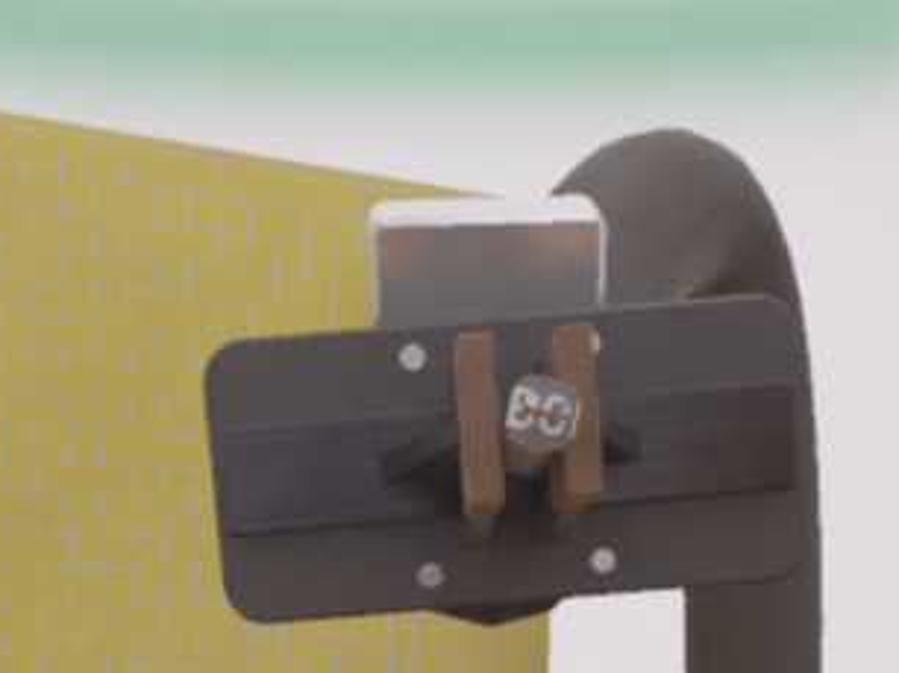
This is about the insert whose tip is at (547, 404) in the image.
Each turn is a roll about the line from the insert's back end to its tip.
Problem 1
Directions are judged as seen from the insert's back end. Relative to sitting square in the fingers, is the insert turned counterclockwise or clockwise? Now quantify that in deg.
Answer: Counterclockwise, 17°
